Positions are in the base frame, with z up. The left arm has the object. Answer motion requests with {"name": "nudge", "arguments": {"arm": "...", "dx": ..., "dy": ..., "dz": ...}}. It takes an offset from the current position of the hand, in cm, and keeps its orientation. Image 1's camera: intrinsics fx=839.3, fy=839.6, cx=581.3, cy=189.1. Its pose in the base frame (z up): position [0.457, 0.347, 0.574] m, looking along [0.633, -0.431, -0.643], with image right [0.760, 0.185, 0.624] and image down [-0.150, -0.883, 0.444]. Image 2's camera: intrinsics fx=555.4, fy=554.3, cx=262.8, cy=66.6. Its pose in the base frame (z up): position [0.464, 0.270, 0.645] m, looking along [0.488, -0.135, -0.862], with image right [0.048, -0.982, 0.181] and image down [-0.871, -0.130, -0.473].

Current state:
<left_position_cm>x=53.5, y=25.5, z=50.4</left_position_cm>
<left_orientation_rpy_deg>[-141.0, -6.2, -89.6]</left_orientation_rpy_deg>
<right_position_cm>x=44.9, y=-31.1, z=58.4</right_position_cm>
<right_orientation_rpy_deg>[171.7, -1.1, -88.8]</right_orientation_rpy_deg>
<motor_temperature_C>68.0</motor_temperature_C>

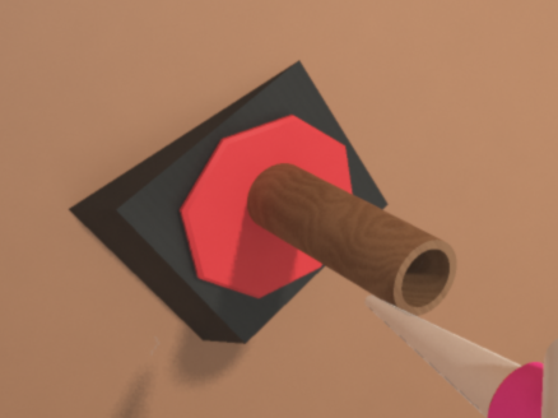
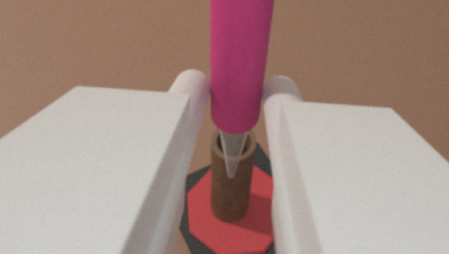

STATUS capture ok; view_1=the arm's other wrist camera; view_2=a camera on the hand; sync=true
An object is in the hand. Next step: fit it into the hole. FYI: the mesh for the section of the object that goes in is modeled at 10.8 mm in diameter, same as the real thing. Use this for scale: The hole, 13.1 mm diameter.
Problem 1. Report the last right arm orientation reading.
[171.7, -1.1, -88.8]
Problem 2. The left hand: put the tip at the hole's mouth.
{"name": "nudge", "arguments": {"arm": "left", "dx": 1.4, "dy": 0.0, "dz": -0.3}}
